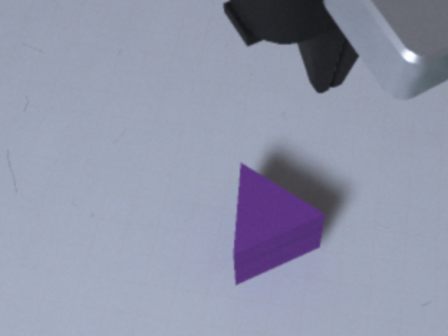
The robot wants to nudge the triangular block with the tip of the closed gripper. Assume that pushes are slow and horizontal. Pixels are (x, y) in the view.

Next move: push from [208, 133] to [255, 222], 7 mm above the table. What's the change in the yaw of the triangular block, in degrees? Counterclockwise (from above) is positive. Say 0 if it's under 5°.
0
